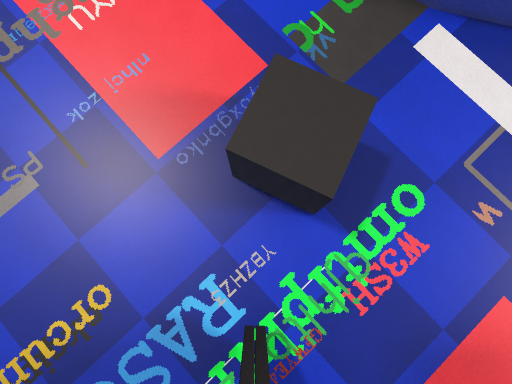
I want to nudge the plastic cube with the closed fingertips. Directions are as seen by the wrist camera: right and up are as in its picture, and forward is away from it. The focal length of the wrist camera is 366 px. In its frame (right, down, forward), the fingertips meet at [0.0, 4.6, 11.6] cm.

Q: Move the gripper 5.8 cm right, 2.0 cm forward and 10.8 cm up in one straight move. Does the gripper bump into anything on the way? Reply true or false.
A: true
